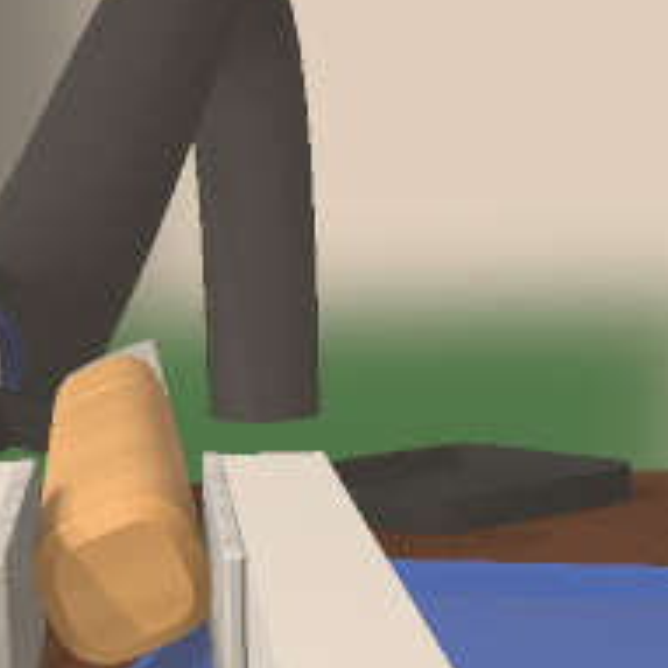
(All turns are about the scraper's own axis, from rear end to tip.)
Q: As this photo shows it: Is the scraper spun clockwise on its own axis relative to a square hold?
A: no
